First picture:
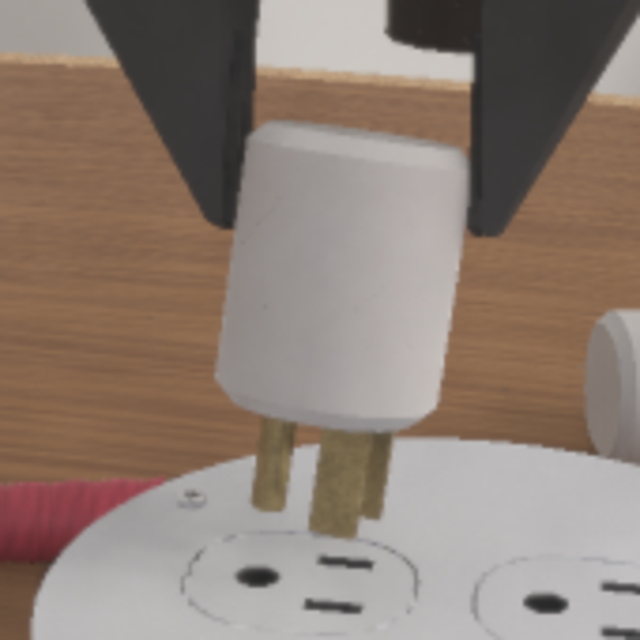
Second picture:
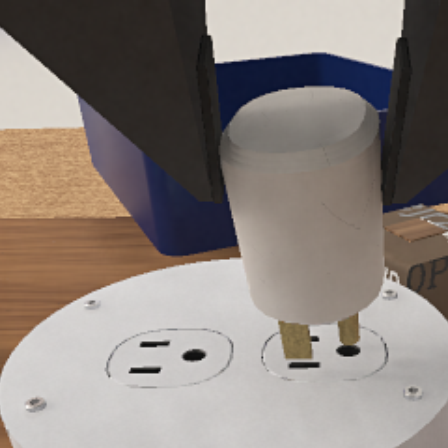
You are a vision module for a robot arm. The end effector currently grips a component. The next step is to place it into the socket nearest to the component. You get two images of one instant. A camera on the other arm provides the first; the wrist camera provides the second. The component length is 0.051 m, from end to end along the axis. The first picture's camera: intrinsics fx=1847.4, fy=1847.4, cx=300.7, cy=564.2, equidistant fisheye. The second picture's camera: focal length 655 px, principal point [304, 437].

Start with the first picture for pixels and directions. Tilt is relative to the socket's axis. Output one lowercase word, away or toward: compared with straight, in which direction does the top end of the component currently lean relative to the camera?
away
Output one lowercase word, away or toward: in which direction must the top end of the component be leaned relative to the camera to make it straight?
toward
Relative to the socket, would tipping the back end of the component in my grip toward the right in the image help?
No
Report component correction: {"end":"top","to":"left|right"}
{"end":"top","to":"left"}
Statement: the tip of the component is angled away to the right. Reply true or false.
false
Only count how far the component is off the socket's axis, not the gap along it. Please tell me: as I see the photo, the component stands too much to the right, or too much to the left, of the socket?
Too much to the right
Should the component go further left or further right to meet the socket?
left
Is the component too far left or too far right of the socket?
right
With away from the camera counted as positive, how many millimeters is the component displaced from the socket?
5.8 mm
